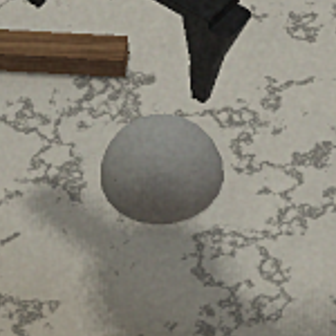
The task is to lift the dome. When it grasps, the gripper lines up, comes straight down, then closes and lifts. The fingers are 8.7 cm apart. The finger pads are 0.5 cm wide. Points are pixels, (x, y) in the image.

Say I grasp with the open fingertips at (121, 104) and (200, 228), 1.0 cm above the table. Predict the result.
It's held firmly, and lifts cleanly.
